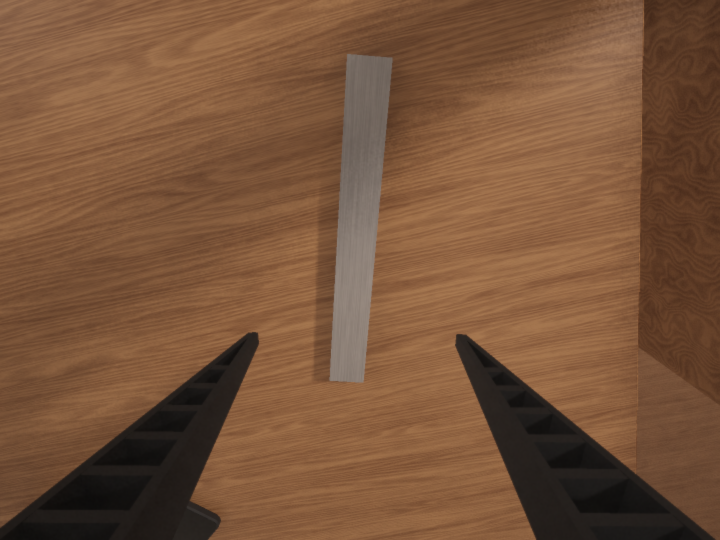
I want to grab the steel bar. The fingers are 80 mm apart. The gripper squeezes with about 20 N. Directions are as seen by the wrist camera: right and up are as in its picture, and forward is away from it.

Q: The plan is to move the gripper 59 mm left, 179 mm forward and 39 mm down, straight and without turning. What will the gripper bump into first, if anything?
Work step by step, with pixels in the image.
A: Path of the gripper's tip: [357, 338] to [293, 344]
Height above the table: 152 mm to -5 mm
After 168 mm, a finger hits the steel bar at [345, 347].
Answer: The steel bar

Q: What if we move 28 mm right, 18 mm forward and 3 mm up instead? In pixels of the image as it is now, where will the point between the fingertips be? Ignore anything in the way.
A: [419, 325]

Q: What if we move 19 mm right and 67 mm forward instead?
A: [390, 317]

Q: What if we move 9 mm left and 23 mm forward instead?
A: [338, 329]
